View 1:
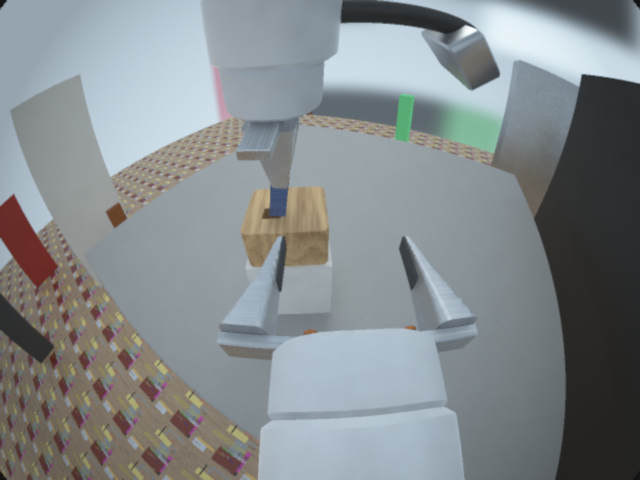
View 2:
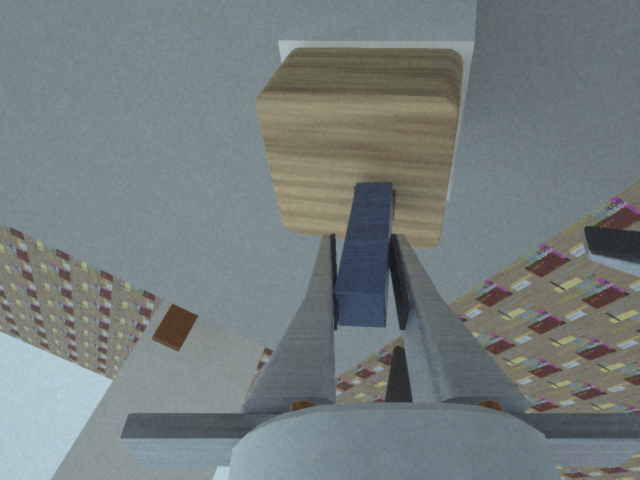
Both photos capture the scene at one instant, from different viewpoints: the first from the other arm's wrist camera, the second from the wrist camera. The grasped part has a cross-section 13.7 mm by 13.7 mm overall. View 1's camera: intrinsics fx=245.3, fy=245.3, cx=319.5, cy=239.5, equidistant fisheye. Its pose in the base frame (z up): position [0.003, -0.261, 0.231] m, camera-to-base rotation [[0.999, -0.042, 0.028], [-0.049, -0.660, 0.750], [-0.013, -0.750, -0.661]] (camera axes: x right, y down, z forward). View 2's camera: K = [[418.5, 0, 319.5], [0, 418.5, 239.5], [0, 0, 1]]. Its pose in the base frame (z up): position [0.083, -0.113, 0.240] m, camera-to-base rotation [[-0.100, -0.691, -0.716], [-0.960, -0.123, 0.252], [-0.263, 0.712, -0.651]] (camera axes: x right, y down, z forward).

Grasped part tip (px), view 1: (277, 211)
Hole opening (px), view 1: (272, 212)
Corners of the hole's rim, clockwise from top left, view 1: (264, 208), (281, 207), (280, 217), (262, 218)
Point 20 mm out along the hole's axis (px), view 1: (269, 192)
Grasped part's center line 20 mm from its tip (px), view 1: (278, 192)
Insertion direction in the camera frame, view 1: [0.01, 0.75, 0.66]
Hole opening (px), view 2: (374, 203)
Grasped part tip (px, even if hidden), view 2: (375, 197)
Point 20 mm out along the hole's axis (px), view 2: (365, 238)
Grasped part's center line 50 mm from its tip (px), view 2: (364, 283)
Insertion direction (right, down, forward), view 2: [0.26, -0.71, 0.65]
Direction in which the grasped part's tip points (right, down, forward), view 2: [0.17, -0.60, 0.78]
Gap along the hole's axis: 1.9 mm
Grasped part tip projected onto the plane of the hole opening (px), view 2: (376, 193)
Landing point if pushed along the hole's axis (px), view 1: (278, 212)

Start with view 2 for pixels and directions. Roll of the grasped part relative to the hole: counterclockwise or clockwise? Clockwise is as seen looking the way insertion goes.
Counterclockwise

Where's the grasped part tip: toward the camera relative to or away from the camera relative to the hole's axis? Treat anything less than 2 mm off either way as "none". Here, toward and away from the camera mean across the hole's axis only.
Toward

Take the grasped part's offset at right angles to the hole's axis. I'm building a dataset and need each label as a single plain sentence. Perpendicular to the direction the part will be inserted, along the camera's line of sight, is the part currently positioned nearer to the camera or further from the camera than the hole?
It is positioned nearer to the camera.

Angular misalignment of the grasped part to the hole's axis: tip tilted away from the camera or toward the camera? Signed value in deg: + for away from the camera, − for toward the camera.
11

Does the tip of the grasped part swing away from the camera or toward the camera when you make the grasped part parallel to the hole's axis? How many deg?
Toward, 11°

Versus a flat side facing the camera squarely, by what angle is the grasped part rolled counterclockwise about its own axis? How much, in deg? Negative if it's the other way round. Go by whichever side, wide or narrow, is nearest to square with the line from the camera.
9

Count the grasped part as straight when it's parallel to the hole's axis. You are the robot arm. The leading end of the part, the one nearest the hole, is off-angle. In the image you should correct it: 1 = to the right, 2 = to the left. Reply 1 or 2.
1

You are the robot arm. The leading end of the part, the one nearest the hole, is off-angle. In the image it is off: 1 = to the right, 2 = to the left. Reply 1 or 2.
2

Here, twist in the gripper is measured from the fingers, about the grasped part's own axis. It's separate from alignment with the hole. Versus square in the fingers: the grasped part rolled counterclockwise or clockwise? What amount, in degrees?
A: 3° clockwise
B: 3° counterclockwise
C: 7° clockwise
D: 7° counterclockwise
D

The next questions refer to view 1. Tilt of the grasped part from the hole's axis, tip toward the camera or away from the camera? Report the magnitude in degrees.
Away, 8°

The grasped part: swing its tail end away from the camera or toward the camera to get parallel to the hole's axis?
Away

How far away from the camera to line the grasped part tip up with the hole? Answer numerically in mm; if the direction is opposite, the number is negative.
1.5

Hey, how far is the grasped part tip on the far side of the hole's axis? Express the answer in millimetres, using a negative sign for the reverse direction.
-1.5
